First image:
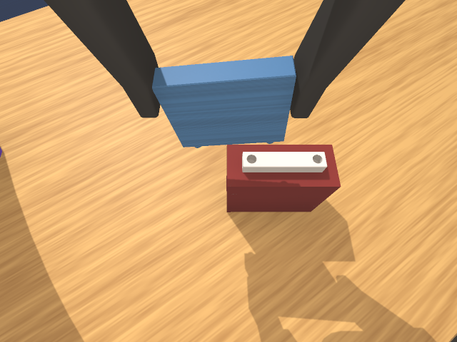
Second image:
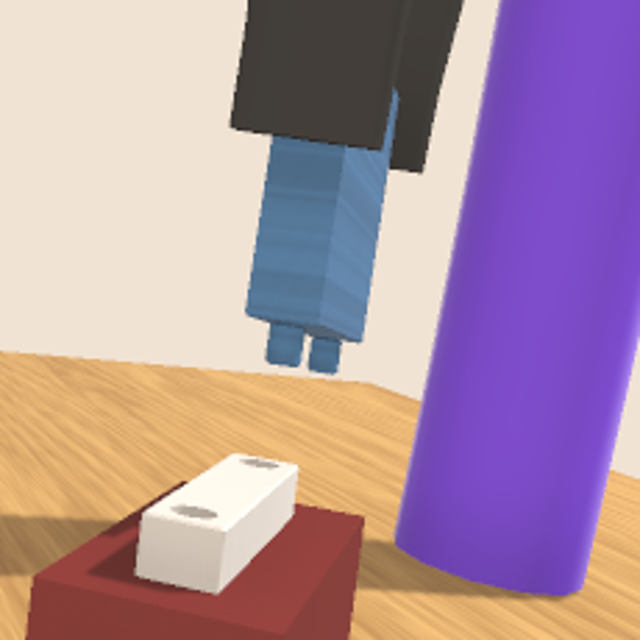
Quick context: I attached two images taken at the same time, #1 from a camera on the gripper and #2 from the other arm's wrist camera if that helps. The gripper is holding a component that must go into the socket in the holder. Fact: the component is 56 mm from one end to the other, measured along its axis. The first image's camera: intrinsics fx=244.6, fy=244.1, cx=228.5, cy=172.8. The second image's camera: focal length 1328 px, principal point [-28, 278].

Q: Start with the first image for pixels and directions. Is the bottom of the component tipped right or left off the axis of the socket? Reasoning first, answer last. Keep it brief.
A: Bottom at [233, 142]
50 mm back along its center line: [223, 81]
If it were straight, that would be at [237, 81]
The difference has a component of 12.9 px left
At about 2.29 px/mm, that's 12.9 / 2.29 = 5.6 mm
Its top leans asin(5.6 / 50) = 6° that way, so its bottom points right
Answer: Right

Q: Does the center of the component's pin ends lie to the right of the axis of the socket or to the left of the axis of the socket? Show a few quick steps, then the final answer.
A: Bottom at [233, 142], socket at [284, 159]
Gap along the axis ≈ 15.4 mm
Pushed straight in, it lands at [232, 154]
Its miss has a component of 51.3 px left
Scale that way ≈ 1.49 px/mm
Offset = 51.3 / 1.49 = 34.4 mm
Answer: Left
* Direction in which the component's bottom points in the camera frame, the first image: [0.10, 0.41, 0.91]
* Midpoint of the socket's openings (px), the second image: [229, 485]
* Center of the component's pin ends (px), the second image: [303, 369]
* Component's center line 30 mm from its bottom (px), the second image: [329, 200]
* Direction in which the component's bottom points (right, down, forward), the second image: [-0.16, 0.99, -0.03]
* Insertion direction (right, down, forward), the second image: [-0.11, 0.99, 0.07]
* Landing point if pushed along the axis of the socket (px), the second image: [292, 456]

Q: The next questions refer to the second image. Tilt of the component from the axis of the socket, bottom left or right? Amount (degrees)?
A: Left, 1°

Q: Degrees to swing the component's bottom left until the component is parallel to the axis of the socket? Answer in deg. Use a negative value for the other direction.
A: -1
